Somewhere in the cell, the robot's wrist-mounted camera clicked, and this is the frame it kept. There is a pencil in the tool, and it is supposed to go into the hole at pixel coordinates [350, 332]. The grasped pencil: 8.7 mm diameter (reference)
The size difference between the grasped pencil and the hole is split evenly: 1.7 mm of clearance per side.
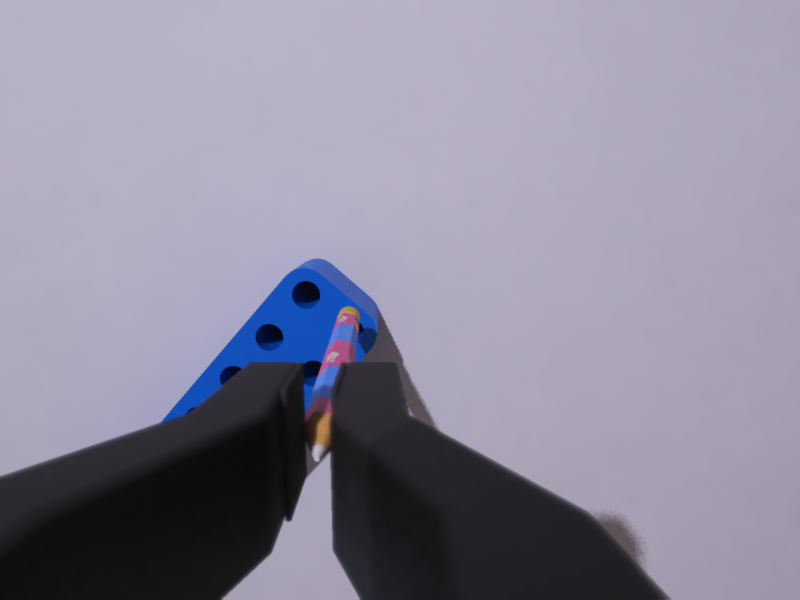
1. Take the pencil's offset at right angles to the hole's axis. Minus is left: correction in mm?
-1.2 mm
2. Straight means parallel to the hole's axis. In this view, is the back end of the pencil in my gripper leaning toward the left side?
No
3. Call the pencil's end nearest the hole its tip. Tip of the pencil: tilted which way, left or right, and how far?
2° to the left
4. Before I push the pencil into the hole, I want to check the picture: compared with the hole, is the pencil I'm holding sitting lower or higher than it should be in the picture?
higher
